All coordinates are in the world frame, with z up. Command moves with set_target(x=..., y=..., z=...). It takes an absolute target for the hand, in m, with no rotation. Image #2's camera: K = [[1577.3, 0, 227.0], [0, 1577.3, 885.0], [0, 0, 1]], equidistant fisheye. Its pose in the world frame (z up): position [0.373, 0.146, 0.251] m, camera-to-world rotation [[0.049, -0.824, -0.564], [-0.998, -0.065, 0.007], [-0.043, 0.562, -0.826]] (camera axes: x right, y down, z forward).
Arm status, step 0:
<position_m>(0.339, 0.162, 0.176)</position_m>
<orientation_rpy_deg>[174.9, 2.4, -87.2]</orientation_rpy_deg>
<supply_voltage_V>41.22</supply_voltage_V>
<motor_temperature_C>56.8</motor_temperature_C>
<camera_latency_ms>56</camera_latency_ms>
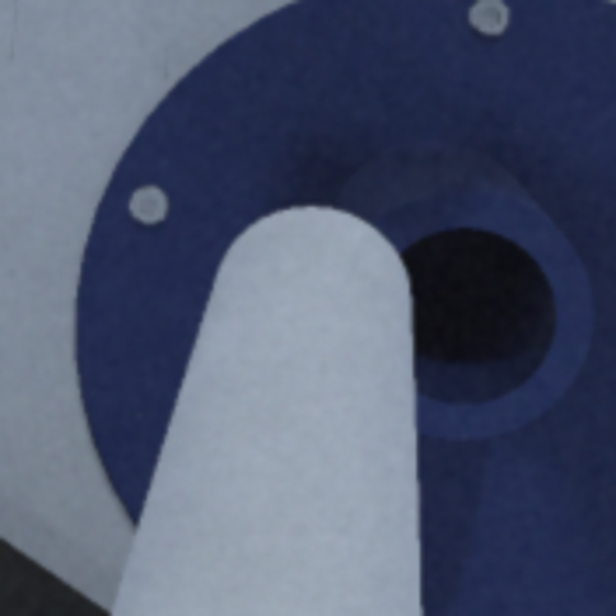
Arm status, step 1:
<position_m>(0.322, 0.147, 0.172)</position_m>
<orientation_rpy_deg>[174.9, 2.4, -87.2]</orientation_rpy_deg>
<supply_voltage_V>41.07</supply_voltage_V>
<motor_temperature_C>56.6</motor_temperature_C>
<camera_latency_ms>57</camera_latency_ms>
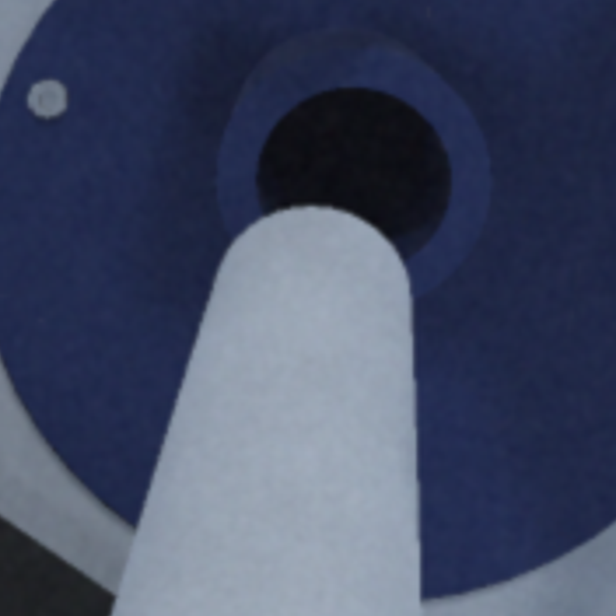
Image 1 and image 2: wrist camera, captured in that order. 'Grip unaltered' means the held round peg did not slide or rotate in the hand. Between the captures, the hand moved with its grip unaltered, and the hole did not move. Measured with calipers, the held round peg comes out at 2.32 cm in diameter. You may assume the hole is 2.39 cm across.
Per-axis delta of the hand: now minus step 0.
(-0.017, -0.015, -0.004)
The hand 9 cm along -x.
set_target(x=0.232, y=0.147, z=0.172)
